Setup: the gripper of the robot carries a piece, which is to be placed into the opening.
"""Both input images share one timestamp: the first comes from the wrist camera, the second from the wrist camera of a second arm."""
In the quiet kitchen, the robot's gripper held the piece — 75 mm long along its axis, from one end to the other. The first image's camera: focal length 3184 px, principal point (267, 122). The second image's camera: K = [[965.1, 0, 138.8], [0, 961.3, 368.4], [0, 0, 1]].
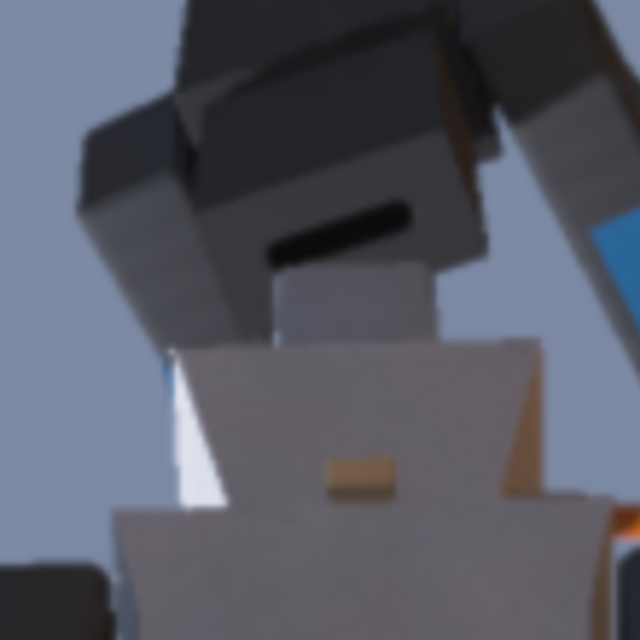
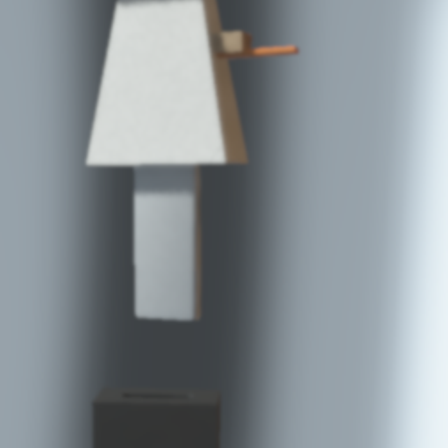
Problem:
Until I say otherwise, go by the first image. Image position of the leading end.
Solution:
(355, 277)
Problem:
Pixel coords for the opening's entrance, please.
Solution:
(340, 236)
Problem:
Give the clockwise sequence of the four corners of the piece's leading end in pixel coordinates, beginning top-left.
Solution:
(281, 266), (428, 262), (429, 287), (282, 291)
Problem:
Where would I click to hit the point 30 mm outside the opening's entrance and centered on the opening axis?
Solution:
(344, 452)
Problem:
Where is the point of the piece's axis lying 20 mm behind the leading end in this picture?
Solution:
(359, 426)
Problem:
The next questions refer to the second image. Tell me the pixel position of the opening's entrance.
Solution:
(157, 395)
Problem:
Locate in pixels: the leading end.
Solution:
(167, 317)
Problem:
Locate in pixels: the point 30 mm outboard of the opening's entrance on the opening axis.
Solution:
(156, 153)
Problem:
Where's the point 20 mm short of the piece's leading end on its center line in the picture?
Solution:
(167, 155)
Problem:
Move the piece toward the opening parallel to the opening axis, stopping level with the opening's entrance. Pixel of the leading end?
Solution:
(167, 394)
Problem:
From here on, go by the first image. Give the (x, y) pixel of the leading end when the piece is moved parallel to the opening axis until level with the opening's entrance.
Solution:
(353, 214)
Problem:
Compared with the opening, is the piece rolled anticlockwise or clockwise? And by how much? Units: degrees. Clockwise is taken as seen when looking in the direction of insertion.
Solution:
17.9° clockwise
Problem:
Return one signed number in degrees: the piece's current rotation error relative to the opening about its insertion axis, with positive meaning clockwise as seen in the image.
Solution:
17.9
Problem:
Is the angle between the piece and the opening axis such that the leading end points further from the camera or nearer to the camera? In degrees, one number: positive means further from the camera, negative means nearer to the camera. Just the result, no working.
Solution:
0.0
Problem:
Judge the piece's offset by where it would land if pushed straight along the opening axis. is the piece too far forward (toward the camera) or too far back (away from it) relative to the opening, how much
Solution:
too far forward, 1 mm
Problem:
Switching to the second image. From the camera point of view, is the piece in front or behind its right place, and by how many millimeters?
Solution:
Behind, 1 mm
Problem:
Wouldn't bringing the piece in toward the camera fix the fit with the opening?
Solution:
Yes
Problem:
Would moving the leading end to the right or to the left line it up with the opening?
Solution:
Left
